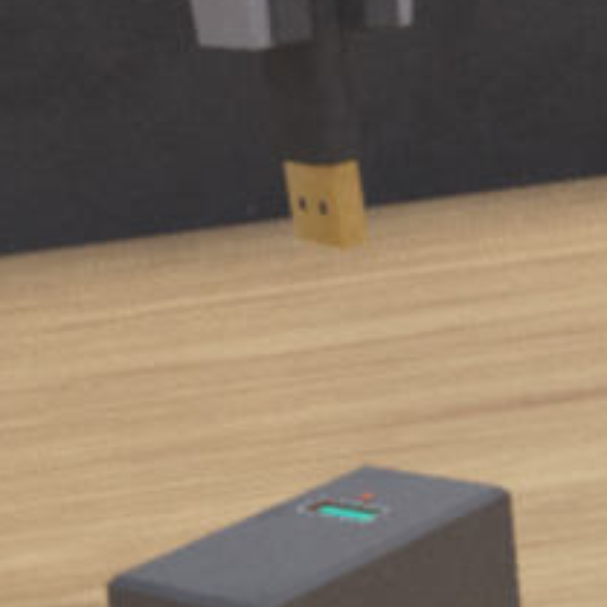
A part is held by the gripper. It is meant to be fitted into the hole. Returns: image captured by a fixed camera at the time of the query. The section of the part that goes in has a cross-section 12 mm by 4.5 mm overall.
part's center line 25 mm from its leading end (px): (304, 66)
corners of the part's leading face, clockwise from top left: (296, 239), (322, 231), (369, 242), (342, 250)
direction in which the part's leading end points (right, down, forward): [0.15, 0.96, 0.24]
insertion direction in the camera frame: [0.10, 0.98, 0.19]
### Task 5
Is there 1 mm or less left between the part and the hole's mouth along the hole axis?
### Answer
no
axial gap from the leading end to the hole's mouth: 40.0 mm
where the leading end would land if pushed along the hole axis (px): (360, 513)
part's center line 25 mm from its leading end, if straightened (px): (313, 63)
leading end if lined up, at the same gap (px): (314, 239)
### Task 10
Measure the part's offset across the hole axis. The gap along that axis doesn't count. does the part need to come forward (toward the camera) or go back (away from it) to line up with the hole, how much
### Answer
back, 2.4 mm
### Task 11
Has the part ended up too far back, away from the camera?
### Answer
No
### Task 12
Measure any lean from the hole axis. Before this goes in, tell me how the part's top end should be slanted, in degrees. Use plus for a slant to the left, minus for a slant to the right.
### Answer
-2.9°
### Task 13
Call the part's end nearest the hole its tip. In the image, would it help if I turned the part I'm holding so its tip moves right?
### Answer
No
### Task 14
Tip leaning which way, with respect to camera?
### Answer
Away from the camera.
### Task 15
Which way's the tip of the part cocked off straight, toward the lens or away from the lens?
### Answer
Away
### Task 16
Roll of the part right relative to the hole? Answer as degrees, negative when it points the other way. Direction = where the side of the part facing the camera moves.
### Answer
-15.7
